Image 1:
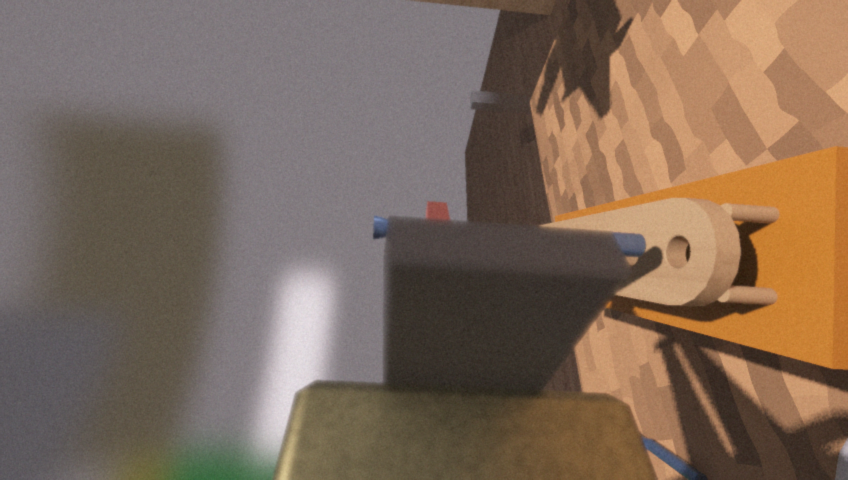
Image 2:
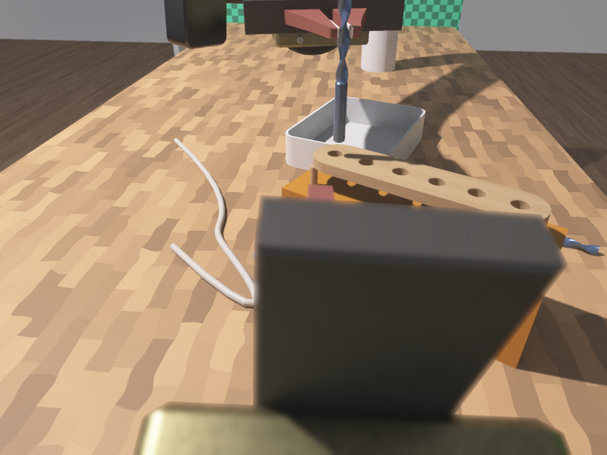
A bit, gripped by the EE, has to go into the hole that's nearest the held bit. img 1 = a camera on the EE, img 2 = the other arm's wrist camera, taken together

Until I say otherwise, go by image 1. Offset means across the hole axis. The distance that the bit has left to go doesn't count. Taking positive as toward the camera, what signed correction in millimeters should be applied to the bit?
+3.2 mm

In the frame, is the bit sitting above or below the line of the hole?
Above
